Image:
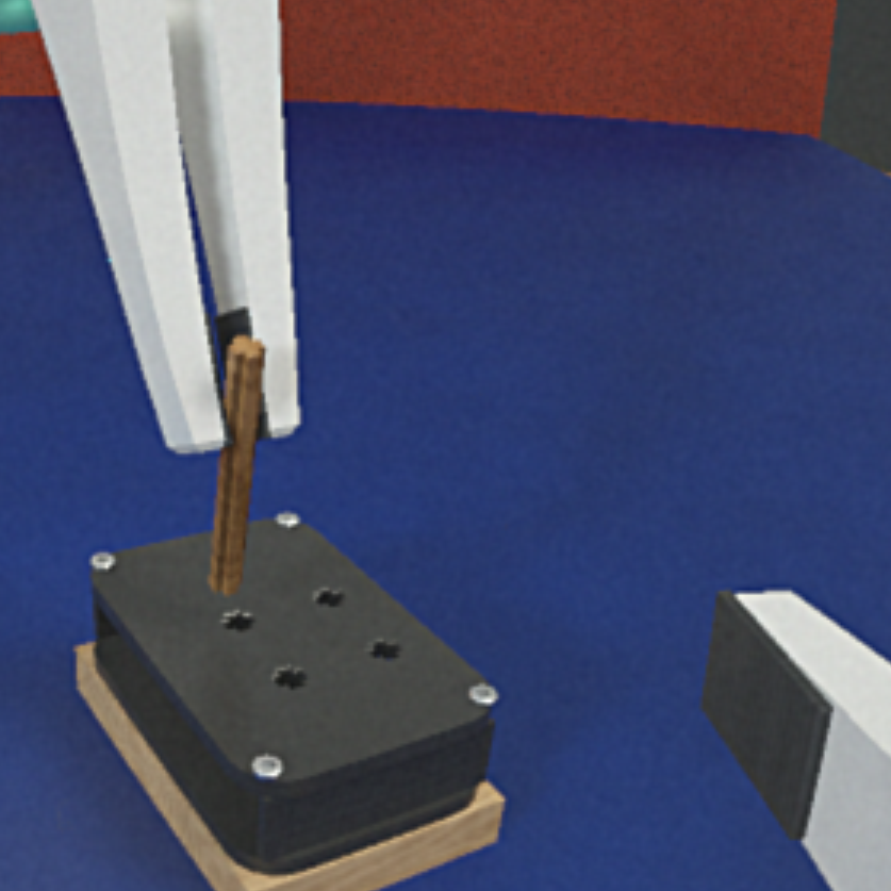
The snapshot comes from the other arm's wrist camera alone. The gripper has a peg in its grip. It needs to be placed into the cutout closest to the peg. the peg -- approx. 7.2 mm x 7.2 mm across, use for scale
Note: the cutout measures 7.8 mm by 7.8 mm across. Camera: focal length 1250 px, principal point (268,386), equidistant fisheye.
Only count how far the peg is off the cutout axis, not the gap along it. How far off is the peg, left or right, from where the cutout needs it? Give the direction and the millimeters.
3.7 mm left

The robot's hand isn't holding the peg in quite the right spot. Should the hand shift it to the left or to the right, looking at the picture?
It should shift it to the right.

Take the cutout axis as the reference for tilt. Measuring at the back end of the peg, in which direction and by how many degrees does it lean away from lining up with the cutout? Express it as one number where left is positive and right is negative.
-3°

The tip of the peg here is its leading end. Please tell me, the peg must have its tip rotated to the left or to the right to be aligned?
To the right.

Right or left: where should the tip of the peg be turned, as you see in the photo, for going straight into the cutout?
right

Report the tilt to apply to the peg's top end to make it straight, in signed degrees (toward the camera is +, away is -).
-14°
